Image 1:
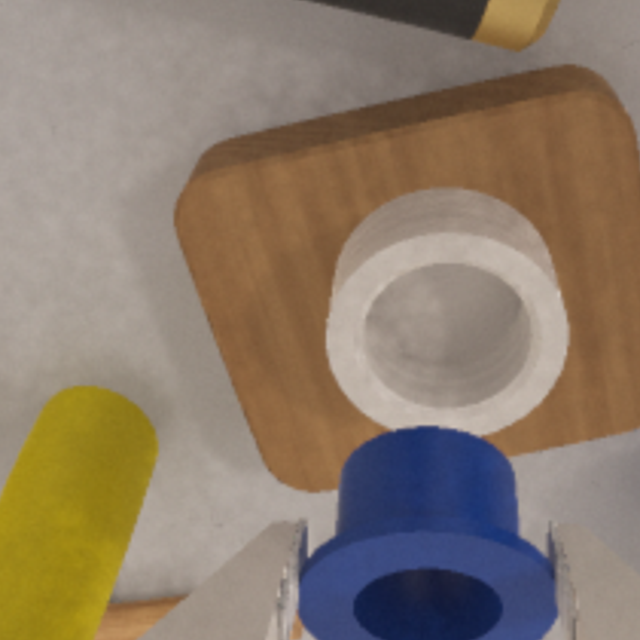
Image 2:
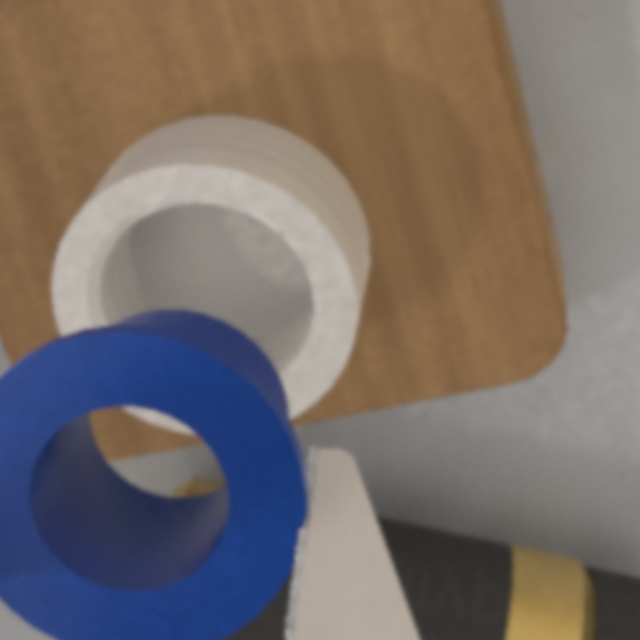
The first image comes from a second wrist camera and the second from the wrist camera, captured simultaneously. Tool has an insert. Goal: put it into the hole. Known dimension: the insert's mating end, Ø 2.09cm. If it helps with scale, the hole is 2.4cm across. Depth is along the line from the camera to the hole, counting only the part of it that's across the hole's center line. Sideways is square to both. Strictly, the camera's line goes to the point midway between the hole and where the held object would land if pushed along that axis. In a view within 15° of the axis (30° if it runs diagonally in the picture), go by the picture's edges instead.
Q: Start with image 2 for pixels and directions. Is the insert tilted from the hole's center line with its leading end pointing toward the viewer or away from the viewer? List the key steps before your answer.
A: If it were straight, the insert would be seen about 35° from end-on
It's seen about 25° from end-on
Its tail end leans 35 - 25 = 10° toward the viewer, so its leading end points away from the viewer
Final answer: away
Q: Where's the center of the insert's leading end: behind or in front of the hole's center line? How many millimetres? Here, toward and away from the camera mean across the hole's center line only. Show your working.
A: Image 2: leading end at (176, 417), hole at (204, 306)
Image 1: leading end at (427, 486), hole at (447, 343)
Let g be the gap along the axis, d the offset away from image 2's camera, and s the offset to the right in image 2
s ≈ 1.7 mm
In image 2 it looks 10.3 mm out along the axis: 0.5 g + 0.86 d - 0.01 s = 10.3
In image 1 it looks 16.7 mm out along the axis: 0.53 g - 0.75 d - 0.4 s = 16.7
Solving: g = 27.3 mm, d = -3.9 mm
Final answer: 3.9 mm in front
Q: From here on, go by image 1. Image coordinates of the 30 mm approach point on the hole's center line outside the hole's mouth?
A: (456, 480)
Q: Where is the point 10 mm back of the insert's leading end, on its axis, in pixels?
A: (427, 554)
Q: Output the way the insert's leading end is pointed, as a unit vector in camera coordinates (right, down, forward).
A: [-0.04, -0.59, 0.81]
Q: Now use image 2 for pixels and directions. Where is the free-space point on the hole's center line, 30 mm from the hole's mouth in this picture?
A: (138, 459)
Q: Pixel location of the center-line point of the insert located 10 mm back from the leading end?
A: (151, 461)
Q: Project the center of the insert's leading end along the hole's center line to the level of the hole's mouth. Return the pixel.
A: (231, 282)
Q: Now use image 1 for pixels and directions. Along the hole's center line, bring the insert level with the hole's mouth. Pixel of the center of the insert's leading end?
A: (424, 361)
